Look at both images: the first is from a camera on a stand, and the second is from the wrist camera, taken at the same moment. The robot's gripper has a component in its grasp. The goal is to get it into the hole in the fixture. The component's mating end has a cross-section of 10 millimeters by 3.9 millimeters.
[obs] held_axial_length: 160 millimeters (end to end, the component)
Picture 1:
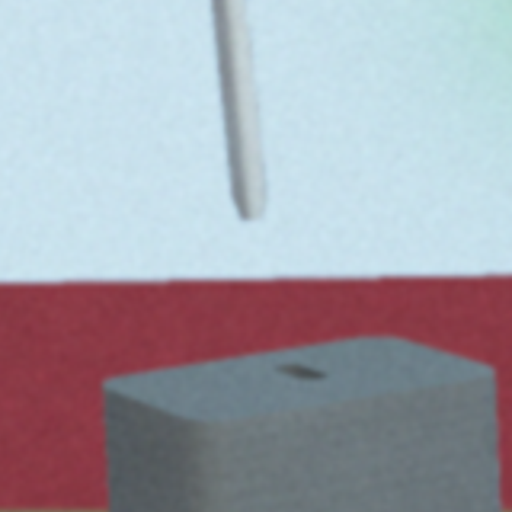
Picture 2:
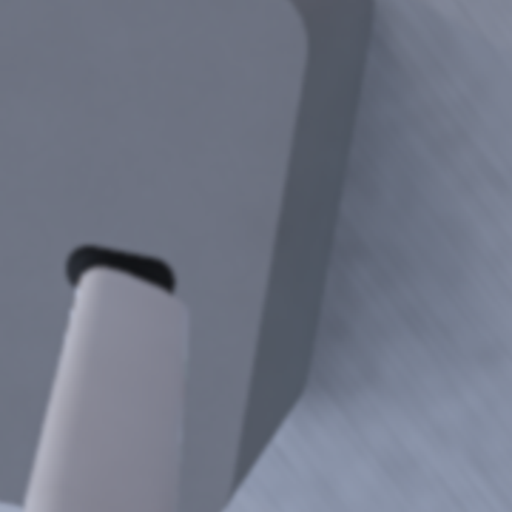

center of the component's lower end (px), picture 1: (252, 220)
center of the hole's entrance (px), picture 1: (300, 372)
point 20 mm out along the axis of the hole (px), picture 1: (294, 245)
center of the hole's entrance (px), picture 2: (120, 275)
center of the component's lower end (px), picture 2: (135, 292)
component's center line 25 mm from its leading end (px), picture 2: (123, 373)
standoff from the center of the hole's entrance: 23 mm
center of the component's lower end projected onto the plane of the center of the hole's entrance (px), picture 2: (186, 250)
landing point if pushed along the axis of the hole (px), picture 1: (259, 368)
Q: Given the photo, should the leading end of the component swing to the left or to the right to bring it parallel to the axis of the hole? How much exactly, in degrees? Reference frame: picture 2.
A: 10 degrees right
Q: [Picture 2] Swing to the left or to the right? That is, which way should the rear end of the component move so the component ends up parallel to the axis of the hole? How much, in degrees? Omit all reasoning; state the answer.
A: 10 degrees left
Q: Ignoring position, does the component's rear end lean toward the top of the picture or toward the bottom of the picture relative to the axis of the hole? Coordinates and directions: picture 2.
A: down
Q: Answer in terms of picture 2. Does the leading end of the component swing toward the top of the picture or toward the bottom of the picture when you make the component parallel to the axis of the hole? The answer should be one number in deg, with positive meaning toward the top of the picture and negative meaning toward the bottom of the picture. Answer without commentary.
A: -4
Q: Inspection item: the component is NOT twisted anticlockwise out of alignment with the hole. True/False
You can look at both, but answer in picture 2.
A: True
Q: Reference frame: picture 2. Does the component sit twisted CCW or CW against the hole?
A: It sits twisted 14° CW.
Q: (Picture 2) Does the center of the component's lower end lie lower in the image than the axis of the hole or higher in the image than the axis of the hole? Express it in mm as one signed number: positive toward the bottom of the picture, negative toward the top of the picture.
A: -3
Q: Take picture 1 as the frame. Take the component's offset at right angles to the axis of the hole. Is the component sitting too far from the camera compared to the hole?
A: Yes
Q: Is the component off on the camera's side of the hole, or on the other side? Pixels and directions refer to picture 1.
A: the other side
